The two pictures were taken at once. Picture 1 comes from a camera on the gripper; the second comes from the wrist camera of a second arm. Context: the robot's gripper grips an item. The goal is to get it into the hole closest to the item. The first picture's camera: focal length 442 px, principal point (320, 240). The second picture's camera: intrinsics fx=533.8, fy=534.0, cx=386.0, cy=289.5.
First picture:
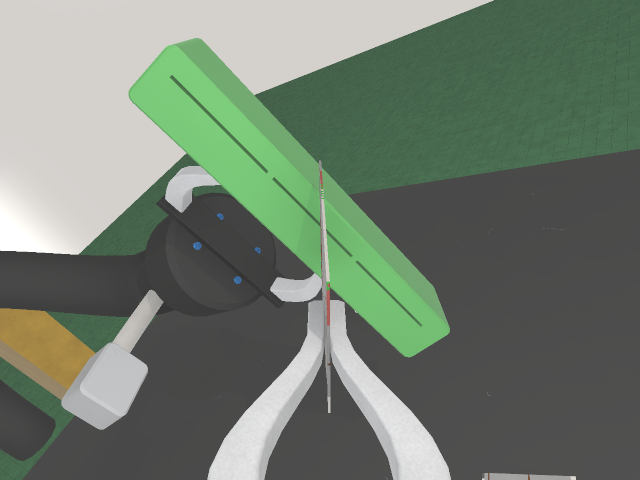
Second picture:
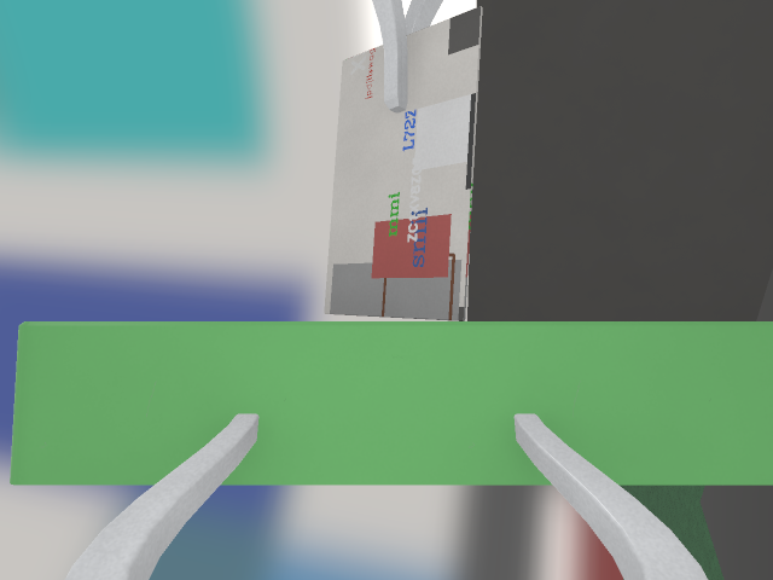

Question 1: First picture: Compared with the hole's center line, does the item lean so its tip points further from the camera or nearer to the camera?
nearer

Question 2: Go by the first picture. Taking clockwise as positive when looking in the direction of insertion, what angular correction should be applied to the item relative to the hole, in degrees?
-41°

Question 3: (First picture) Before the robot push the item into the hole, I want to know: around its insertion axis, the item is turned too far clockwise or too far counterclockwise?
Too far clockwise

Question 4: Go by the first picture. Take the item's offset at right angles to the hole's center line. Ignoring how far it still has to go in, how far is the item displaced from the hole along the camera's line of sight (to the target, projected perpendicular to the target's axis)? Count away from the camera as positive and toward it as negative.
-2.8 mm

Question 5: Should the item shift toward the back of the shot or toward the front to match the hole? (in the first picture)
Toward the back

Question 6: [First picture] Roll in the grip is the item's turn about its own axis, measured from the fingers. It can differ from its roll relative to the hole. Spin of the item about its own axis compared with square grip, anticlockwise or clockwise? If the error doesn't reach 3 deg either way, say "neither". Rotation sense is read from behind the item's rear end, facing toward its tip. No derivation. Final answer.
neither

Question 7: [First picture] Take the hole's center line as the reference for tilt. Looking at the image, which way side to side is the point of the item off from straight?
Left

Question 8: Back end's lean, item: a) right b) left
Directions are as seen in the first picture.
a
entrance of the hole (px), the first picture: (314, 219)
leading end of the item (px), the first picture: (321, 215)
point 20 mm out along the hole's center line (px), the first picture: (313, 239)
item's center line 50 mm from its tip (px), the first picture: (324, 281)
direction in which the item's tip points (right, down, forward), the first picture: [-0.02, -0.53, 0.85]
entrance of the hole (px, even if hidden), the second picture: (386, 323)
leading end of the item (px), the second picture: (386, 317)
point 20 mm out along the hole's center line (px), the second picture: (386, 254)
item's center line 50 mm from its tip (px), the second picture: (397, 151)
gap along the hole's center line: 1.8 mm
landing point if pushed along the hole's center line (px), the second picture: (386, 323)
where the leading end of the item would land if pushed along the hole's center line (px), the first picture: (321, 213)
